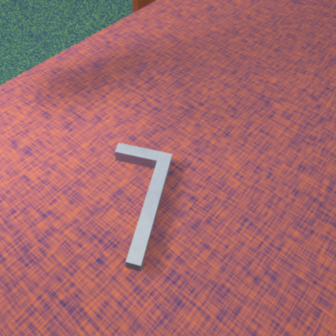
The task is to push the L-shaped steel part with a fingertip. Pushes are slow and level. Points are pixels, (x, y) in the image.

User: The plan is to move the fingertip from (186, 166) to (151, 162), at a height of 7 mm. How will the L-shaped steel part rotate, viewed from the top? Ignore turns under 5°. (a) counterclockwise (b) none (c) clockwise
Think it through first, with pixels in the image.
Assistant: In the image, it goes mostly left.
The center of mass is at (147, 191).
The push's line passes above the center of mass.
Pushing left, above the center of mass, turns it counterclockwise.
Answer: a
